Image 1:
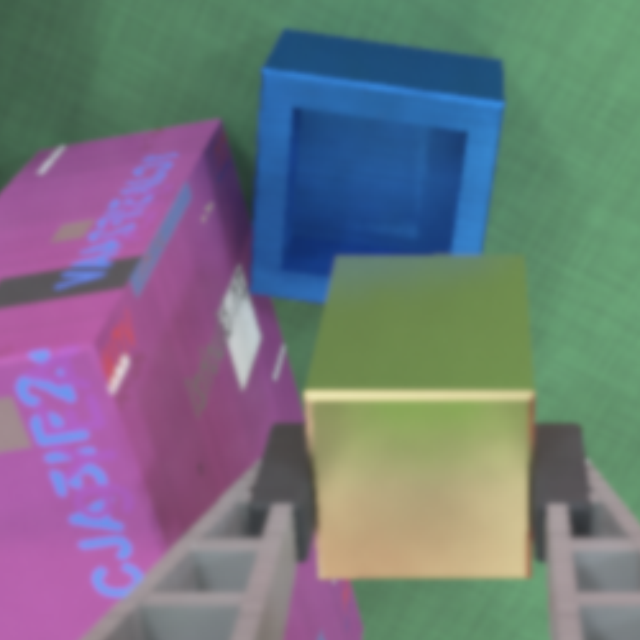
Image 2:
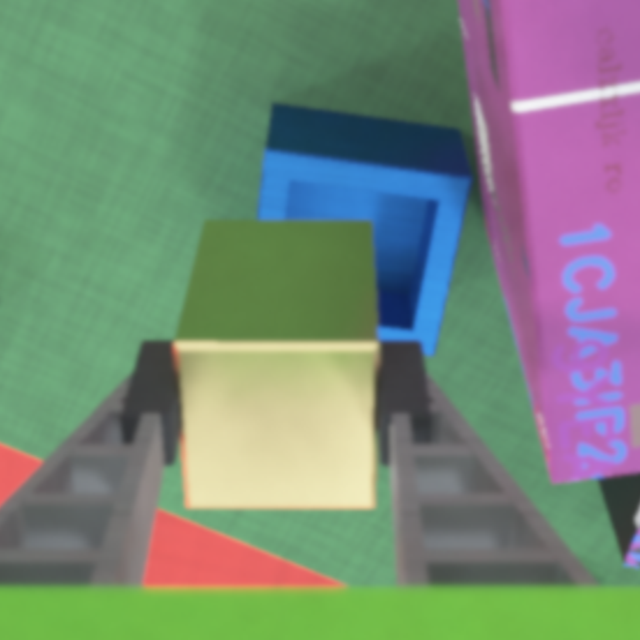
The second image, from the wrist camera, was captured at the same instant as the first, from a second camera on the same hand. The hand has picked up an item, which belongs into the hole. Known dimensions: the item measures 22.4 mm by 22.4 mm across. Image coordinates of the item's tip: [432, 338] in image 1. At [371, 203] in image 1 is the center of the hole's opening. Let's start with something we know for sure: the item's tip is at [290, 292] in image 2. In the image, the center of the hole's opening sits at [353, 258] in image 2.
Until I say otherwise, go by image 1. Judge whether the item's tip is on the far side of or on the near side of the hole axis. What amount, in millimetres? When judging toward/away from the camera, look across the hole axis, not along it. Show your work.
Image 1: tip at [432, 338], hole at [371, 203]
Image 2: tip at [290, 292], hole at [353, 258]
Let g be the gap along the axis, d the offset away from image 1's camera, and s the offset to the right in image 1
s ≈ 10.2 mm
In image 1 it looks 14.4 mm out along the axis: 0.35 g + 0.93 d - 0.07 s = 14.4
In image 2 it looks 4.5 mm out along the axis: 0.42 g - 0.89 d - 0.17 s = 4.5
Solving: g = 27.4 mm, d = 5.9 mm
So: Far side, 5.9 mm
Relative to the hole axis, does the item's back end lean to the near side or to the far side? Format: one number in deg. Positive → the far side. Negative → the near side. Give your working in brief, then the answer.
Tip at [432, 338]
30 mm back along its center line: [424, 463]
If it were straight, that would be at [423, 462]
The difference has a component of 1.1 px to the far side
At about 8.22 px/mm, that's 1.1 / 8.22 = 0.1 mm
Its back end leans asin(0.1 / 30) = 0° that way
So: 0
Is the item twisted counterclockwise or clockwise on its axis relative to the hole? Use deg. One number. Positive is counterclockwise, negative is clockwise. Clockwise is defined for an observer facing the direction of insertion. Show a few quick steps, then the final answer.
Across its tip, its midline runs from [346, 338] to [518, 338]
Matched to the hole, that would run from [346, 327] to [517, 349]
So it's rolled about 8° counterclockwise
So: +8
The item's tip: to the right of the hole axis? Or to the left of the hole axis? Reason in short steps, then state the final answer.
Tip at [432, 338], hole at [371, 203]
Gap along the axis ≈ 27.4 mm
Pushed straight in, it lands at [438, 254]
Its miss has a component of 73.4 px right
Scale that way ≈ 7.19 px/mm
Offset = 73.4 / 7.19 = 10.2 mm
So: Right
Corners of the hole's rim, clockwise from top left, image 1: [291, 106], [468, 131], [446, 292], [280, 271]
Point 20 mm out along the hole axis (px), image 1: [360, 258]
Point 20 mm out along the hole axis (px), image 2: [355, 316]
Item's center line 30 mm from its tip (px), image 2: [280, 405]
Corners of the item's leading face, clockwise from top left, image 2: [209, 221], [368, 221], [366, 359], [217, 358]
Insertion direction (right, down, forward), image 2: [0.00, -0.51, 0.86]
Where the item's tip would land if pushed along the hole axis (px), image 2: [296, 214]
